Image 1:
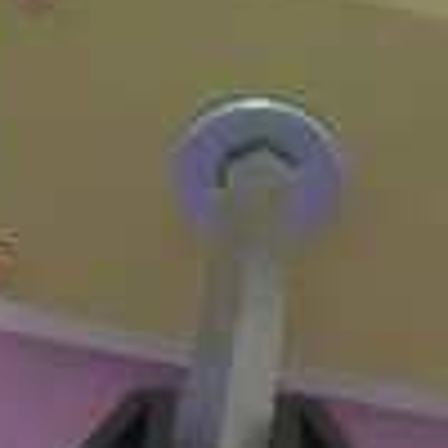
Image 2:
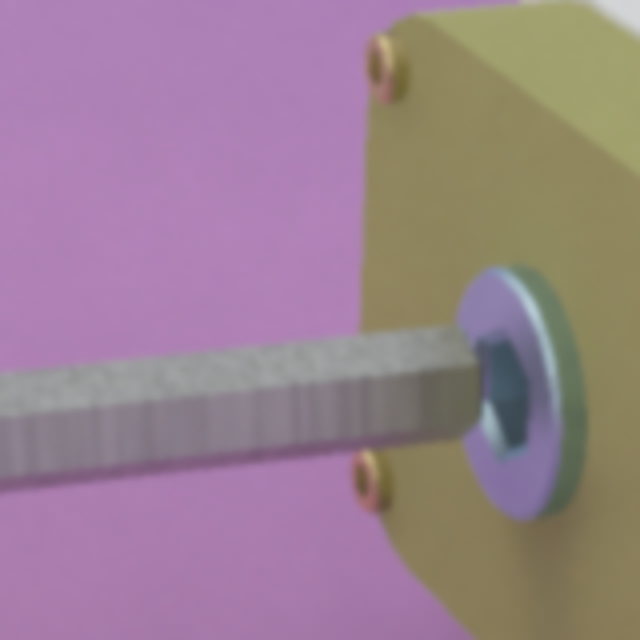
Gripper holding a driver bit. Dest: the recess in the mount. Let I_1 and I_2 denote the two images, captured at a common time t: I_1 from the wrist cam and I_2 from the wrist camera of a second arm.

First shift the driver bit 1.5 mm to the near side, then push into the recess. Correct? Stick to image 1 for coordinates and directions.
Not yet. That move goes the wrong way. Swing the driver bit's back end 2° right, pivoting on its leading end. Roll it 10° clockwise, as seen from its back end. Move the driver bit 1.5 mm to the far side. Then guide it straight in.
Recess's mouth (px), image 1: [257, 180]
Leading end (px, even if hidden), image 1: [262, 182]
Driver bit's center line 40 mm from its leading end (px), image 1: [229, 411]
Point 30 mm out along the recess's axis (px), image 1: [247, 342]
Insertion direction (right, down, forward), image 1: [0.03, -0.57, 0.82]
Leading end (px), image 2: [467, 381]
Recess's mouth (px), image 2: [501, 395]
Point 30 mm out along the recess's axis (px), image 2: [110, 448]
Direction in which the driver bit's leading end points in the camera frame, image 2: [0.93, -0.12, 0.34]
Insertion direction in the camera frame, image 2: [0.92, -0.14, 0.37]
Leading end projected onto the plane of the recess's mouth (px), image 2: [504, 376]
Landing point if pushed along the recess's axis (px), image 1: [263, 168]

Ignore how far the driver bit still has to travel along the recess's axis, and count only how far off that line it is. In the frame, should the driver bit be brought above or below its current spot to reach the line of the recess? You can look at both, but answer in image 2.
Below

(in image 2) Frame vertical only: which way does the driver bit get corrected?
Toward the bottom

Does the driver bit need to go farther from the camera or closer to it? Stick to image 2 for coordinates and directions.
Farther from the camera, by 0.8 mm.

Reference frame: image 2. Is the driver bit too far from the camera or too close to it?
Too close to the camera, by 0.8 mm.
